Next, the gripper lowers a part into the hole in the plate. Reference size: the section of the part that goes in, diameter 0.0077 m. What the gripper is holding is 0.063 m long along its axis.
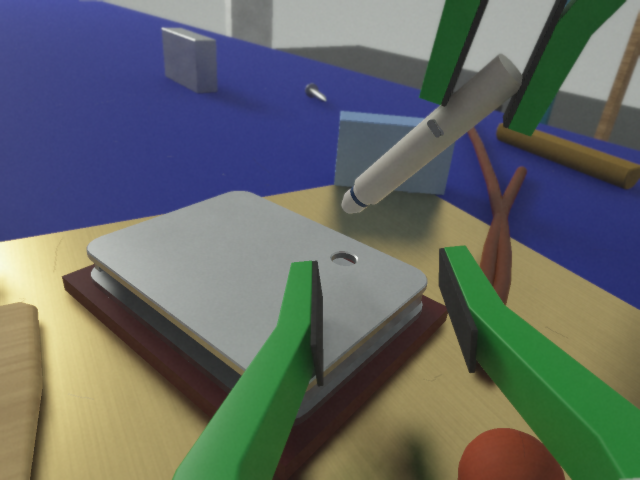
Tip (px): (346, 207)
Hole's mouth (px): (344, 258)
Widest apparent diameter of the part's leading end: 14 px
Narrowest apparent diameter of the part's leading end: 8 px
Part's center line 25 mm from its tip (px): (400, 162)
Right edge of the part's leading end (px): (352, 211)
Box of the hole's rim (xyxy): [331, 251, 356, 265]
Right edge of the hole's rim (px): (356, 259)
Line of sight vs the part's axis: 54°
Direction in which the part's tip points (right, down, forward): [-0.60, 0.49, 0.63]
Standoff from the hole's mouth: 16.8 mm
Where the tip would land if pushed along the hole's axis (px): (341, 252)
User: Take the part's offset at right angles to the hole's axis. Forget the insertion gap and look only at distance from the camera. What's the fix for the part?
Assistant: Move it toward the camera.
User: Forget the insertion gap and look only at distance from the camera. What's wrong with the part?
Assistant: Too far from the camera.
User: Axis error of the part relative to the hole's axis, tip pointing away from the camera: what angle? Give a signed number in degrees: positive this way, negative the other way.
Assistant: 19
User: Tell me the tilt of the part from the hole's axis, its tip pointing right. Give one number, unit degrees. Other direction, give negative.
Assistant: -34
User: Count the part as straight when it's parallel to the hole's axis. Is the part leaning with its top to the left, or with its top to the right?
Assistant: Top to the right
